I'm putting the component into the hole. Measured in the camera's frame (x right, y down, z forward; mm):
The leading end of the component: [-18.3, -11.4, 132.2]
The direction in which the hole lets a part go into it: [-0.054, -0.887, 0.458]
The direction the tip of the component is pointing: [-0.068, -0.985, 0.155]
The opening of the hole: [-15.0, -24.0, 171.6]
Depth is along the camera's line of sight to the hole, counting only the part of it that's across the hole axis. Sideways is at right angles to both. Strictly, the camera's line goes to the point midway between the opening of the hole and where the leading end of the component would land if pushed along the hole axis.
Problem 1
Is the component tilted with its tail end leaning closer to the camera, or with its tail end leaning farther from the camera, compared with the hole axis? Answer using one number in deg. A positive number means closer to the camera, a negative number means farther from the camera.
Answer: -18

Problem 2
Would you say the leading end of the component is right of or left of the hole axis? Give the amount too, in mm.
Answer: 7.6 mm left

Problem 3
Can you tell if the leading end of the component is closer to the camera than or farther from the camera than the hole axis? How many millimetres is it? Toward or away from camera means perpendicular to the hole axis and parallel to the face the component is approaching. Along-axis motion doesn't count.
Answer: 28.6 mm closer

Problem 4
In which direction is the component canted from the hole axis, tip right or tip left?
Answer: Left
